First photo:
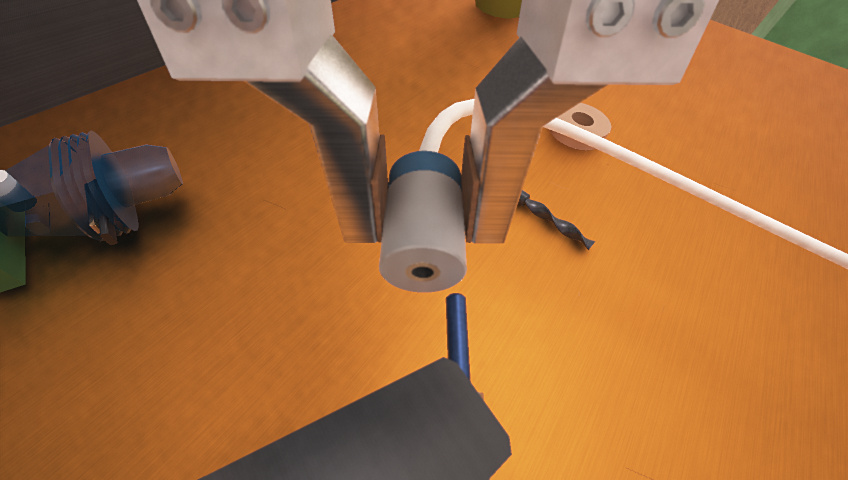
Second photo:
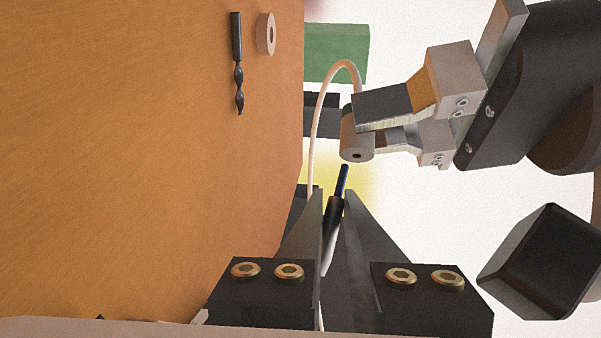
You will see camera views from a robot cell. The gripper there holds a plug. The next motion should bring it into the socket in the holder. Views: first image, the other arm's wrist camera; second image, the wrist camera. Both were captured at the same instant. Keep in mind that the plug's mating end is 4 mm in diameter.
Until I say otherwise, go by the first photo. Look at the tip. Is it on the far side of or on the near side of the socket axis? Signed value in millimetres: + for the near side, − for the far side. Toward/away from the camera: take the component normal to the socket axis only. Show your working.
The first photo: tip at (455, 295), socket at (422, 272)
The second photo: tip at (345, 164), socket at (356, 155)
Let g be the gap along the axis, d the offset away from the first photo's camera, and s the offset to the right in the first photo
s ≈ 6.3 mm
In the first photo it looks 4.4 mm out along the axis: 0.85 g + 0.52 d - 0.03 s = 4.4
In the second photo it looks -5.2 mm across the axis (right is positive): -0.99 d + 0.1 s = -5.2
Solving: g = 1.8 mm, d = 5.9 mm
Answer: -5.9

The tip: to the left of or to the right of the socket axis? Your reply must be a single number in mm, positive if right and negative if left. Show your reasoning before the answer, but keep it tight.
Tip at (455, 295), socket at (422, 272)
Gap along the axis ≈ 1.7 mm
Pushed straight in, it lands at (455, 287)
Its miss has a component of 32.4 px right
Scale that way ≈ 5.13 px/mm
Offset = 32.4 / 5.13 = 6.3 mm
Answer: +6.3

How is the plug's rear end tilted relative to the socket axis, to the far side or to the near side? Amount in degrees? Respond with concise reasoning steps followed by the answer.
If it were straight, the plug would be seen about 62° from end-on
It's seen about 72° from end-on
Its rear end leans 72 - 62 = 10° to the far side, so its tip points to the near side
Answer: 10 degrees to the far side

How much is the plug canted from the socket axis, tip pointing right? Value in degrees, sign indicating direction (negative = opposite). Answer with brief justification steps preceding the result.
Tip at (455, 295)
10 mm back along its center line: (457, 346)
If it were straight, that would be at (457, 344)
The difference has a component of 0.9 px right
At about 5.45 px/mm, that's 0.9 / 5.45 = 0.2 mm
Its rear end leans asin(0.2 / 10) = 1° that way, so its tip points left
Answer: -1
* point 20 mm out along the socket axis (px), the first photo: (419, 382)
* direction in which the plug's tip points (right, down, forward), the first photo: [0.00, -0.89, 0.45]
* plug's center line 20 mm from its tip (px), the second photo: (336, 202)
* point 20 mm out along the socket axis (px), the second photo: (354, 195)
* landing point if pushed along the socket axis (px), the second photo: (345, 161)

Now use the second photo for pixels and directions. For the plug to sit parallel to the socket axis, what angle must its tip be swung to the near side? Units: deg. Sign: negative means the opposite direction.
-2

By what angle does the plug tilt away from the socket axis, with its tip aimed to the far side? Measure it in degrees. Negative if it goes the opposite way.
-2

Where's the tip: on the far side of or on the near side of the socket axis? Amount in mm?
7.0 mm to the far side

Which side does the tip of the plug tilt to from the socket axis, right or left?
right
